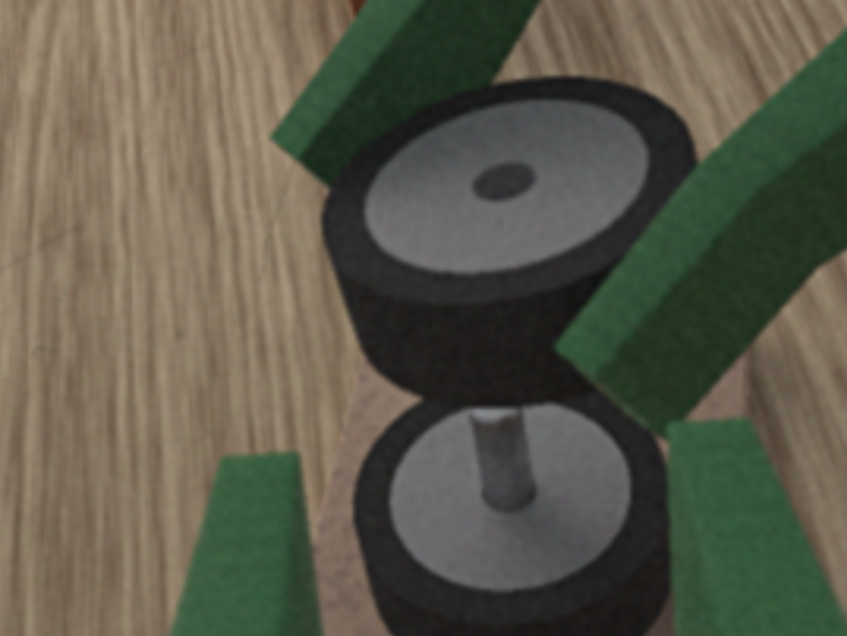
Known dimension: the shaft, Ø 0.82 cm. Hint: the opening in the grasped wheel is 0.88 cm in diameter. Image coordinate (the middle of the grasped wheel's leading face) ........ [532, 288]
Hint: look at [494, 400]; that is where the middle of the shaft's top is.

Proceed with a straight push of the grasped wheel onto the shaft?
No. Swing the grasped wheel's top 6° right and 7° to the near side, pivoting on its leading end. Shift the grasped wheel 7.8 mm left and 6.9 mm to the far side. Then guide it straight on.
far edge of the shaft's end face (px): [492, 383]
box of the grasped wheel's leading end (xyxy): [355, 179, 716, 414]
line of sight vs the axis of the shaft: 42°
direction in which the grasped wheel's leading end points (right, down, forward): [0.26, 0.80, 0.54]
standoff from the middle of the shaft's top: 29.2 mm
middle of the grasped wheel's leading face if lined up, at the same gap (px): [471, 262]
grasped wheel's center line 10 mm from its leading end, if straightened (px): [525, 235]
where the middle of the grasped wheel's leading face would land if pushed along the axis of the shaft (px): [551, 427]
